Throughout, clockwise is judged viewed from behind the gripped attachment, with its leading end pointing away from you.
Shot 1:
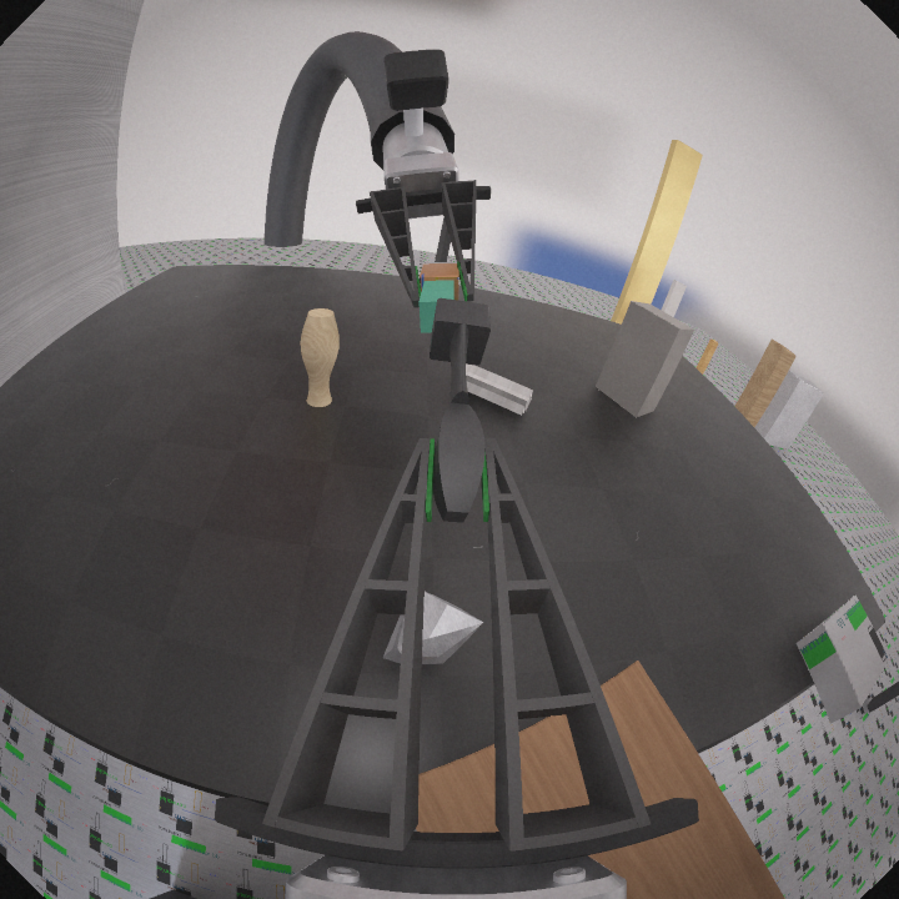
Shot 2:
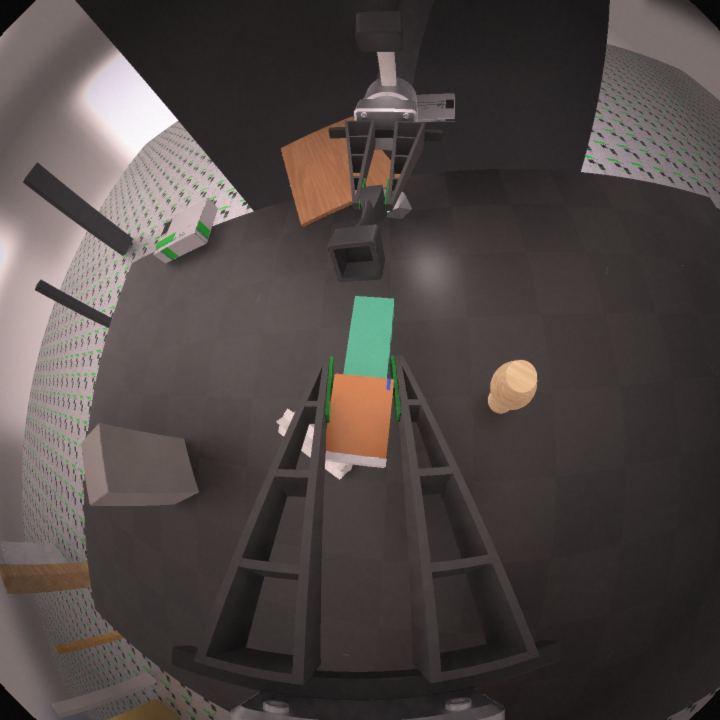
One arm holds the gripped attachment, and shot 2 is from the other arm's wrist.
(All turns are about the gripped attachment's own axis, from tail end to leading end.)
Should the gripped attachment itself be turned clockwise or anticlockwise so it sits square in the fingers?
anticlockwise
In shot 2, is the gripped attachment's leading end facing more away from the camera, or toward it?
toward
